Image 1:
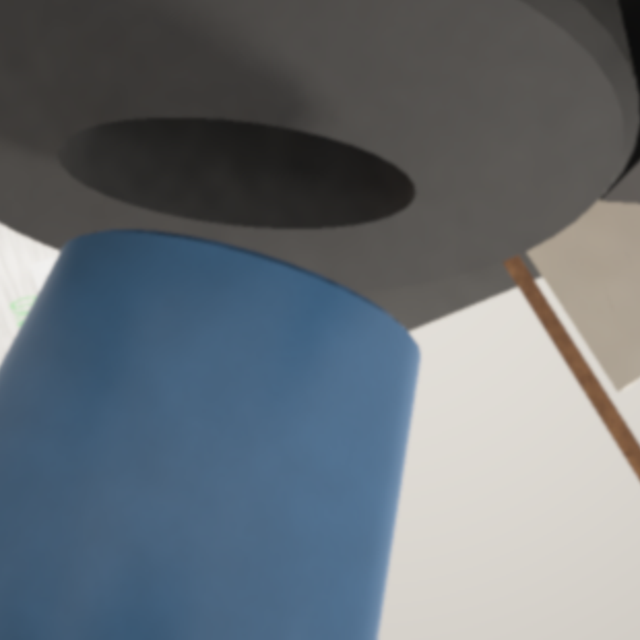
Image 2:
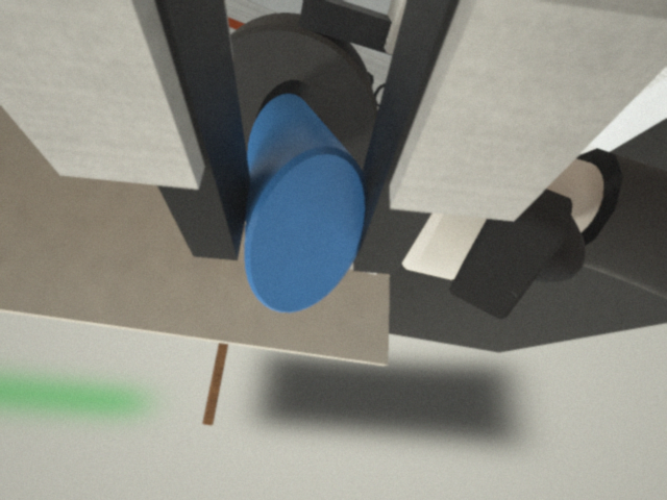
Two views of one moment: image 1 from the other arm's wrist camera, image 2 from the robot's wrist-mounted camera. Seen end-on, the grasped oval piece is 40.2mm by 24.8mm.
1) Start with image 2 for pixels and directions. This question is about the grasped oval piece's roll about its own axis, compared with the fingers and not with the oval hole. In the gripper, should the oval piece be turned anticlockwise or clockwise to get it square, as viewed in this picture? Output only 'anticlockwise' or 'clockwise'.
anticlockwise
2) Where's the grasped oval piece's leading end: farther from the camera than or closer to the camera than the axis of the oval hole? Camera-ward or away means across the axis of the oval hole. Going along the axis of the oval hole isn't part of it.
farther
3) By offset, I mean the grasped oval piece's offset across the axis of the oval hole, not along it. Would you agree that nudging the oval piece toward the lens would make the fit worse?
No
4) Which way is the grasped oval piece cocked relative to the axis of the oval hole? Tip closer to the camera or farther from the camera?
farther
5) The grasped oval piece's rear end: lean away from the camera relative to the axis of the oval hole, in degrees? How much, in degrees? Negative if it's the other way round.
-13
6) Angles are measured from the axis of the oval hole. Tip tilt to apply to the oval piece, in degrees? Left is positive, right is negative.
-7°
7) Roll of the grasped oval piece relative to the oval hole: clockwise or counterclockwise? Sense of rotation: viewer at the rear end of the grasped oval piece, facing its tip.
counterclockwise
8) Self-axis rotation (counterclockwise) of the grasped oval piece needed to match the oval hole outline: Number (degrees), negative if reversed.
-3
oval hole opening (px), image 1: [242, 180]
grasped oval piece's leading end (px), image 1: [243, 301]
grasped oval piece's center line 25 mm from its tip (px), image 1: [160, 552]
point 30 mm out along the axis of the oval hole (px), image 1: [216, 453]
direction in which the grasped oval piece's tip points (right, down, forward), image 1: [0.22, -0.75, 0.63]
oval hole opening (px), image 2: [285, 129]
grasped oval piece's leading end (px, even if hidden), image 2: [280, 145]
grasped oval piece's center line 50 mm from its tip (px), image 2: [292, 186]
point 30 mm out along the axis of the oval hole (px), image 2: [277, 159]
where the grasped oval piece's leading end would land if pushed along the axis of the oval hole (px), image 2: [284, 131]
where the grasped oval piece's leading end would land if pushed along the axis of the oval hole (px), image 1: [253, 183]
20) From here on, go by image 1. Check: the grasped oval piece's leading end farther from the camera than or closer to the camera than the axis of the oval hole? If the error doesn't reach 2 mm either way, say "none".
none
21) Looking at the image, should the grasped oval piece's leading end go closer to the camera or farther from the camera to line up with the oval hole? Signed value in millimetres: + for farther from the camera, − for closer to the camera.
-0.3
